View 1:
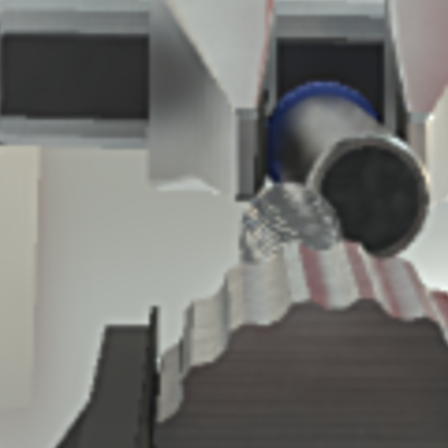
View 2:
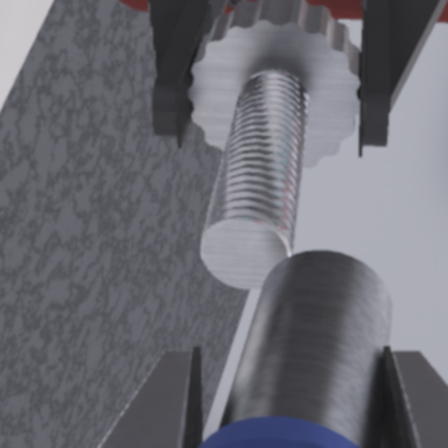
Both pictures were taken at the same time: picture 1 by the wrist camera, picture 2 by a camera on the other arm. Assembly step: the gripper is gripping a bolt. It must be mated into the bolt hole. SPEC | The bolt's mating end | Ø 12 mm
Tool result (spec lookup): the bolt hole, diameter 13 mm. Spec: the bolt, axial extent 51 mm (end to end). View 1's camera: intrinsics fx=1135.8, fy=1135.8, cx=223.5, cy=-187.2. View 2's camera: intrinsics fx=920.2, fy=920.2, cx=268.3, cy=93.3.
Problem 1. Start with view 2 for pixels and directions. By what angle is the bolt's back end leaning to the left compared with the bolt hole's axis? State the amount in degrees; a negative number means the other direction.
6
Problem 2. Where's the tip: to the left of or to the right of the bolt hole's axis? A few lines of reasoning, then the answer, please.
Tip at (245, 255), bolt hole at (326, 304)
Gap along the axis ≈ 5.0 mm
Pushed straight in, it lands at (237, 278)
Its miss has a component of 92.7 px to the left
Scale that way ≈ 8.31 px/mm
Offset = 92.7 / 8.31 = 11.2 mm
Answer: left
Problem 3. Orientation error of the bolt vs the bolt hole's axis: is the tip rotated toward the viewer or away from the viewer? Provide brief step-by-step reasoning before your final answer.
Tip at (245, 255)
50 mm back along its center line: (279, 73)
If it were straight, that would be at (301, 97)
The difference has a component of 18.4 px toward the viewer
At about 5.23 px/mm, that's 18.4 / 5.23 = 3.5 mm
Its back end leans asin(3.5 / 50) = 4° that way, so its tip points away from the viewer
Answer: away
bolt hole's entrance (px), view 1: (369, 199)
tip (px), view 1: (288, 230)
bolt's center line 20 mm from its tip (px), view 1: (303, 305)
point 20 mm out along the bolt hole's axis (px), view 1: (411, 247)
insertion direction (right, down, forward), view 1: [-0.10, 0.08, 0.99]
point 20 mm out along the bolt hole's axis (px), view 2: (343, 218)
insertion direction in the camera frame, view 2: [-0.18, 0.39, -0.90]
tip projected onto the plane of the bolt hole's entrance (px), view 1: (282, 219)
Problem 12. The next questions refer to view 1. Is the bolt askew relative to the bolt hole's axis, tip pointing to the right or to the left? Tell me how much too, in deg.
5° right
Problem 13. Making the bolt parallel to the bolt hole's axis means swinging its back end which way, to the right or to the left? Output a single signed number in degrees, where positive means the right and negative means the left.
5
